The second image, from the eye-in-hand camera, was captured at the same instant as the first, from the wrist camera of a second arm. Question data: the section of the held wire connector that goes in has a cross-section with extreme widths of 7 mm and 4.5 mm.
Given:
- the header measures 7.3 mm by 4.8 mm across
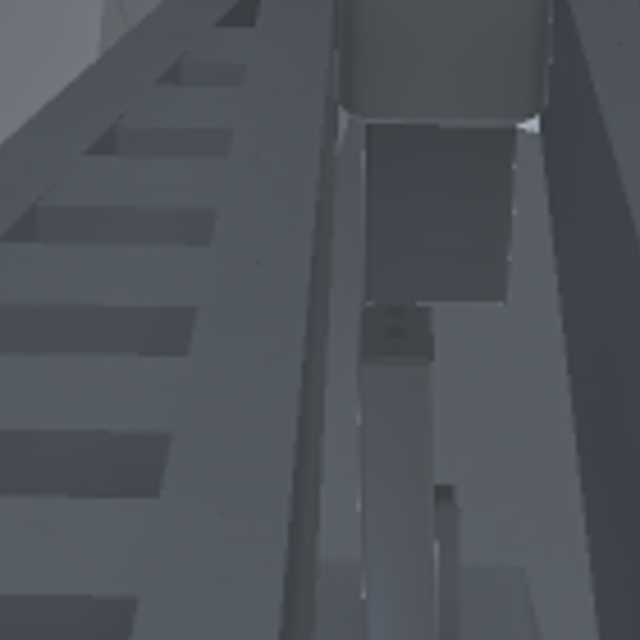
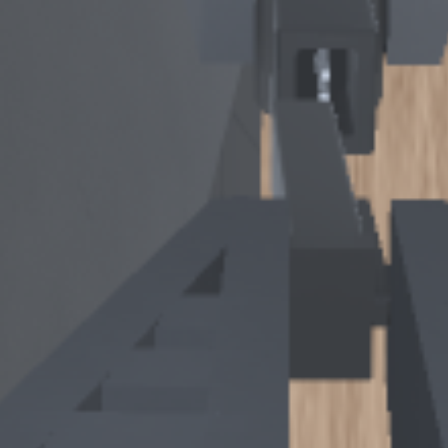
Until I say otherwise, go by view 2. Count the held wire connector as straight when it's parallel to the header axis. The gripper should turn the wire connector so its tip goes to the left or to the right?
So the tip goes to the right.

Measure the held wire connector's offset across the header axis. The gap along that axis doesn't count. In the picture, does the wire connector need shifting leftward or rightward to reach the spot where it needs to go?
It needs shifting rightward.

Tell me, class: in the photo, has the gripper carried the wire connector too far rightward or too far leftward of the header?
It has carried it too far leftward.

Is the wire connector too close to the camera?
No.

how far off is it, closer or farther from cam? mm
farther, 1.4 mm
